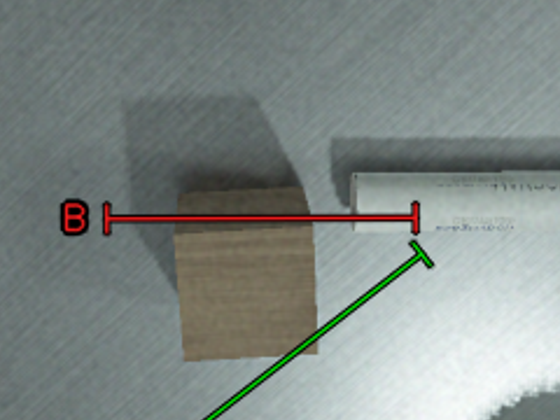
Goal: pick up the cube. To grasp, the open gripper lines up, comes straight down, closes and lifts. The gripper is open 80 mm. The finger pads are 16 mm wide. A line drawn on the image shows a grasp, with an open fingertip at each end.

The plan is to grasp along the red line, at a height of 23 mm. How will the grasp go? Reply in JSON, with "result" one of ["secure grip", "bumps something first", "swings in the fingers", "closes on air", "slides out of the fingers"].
{"result": "secure grip"}
